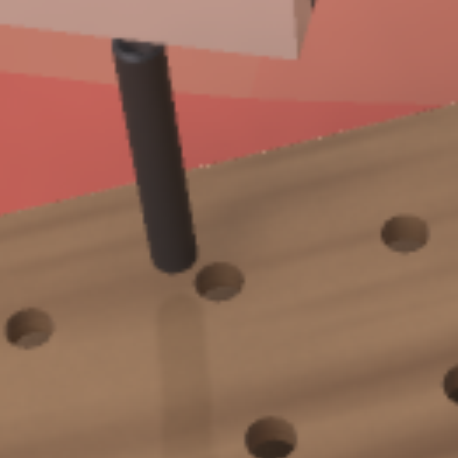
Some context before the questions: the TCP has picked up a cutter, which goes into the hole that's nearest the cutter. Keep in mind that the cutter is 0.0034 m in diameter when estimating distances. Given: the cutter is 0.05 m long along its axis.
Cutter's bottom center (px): (174, 258)
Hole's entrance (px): (219, 281)
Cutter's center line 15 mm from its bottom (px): (150, 119)
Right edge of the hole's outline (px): (243, 277)
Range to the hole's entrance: 13.5 cm
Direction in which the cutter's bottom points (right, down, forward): [0.03, 0.74, 0.67]
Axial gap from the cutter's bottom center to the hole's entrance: 2.1 mm
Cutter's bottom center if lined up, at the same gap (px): (216, 264)
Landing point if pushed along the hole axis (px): (177, 275)

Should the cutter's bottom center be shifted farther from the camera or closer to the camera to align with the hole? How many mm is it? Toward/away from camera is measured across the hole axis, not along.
1.2 mm closer
